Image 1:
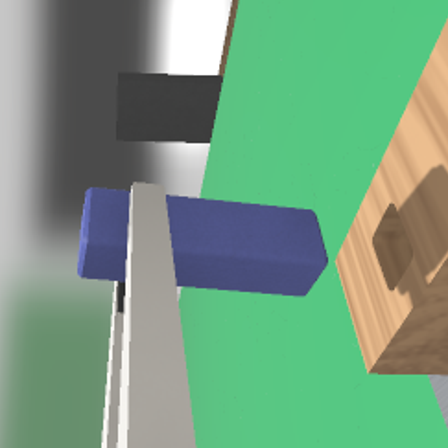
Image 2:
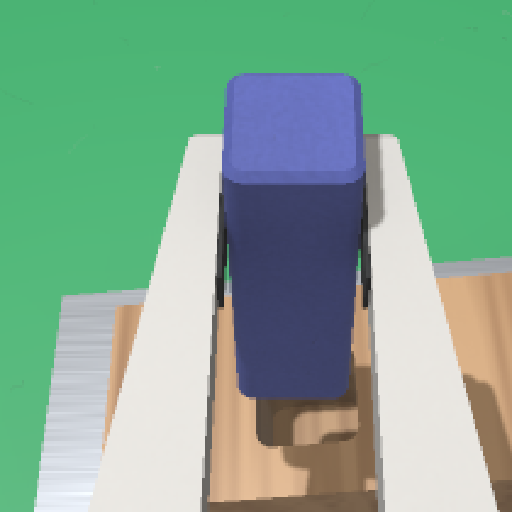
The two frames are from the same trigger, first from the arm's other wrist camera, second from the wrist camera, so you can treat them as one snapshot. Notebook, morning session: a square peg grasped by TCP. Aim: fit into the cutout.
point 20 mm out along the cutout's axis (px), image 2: (292, 333)

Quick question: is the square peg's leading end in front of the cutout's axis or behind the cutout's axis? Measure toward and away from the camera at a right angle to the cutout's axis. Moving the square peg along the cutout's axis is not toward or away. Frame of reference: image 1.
in front
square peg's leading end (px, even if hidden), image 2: (293, 350)
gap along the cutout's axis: 19.8 mm
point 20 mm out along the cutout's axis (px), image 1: (308, 244)
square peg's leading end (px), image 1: (311, 253)

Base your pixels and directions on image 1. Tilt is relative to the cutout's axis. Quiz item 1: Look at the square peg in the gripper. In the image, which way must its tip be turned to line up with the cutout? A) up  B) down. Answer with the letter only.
A

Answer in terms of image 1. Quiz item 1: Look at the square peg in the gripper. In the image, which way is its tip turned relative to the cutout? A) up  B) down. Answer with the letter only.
B
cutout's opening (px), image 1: (391, 246)
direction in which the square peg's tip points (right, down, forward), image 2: [0.00, 0.71, 0.71]
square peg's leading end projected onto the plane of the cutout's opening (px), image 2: (307, 409)
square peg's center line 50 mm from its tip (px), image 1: (98, 233)
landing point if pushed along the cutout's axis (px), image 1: (394, 255)
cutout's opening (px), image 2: (306, 394)

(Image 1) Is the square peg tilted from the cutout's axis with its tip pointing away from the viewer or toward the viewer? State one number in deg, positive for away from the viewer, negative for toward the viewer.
+5

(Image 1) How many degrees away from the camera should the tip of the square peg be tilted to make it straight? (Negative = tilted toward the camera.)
-5°

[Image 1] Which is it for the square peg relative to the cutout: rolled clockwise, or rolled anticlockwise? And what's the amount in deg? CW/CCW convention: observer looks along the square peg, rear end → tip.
clockwise, 2°
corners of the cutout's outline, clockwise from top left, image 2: (255, 351), (353, 343), (360, 440), (256, 448)
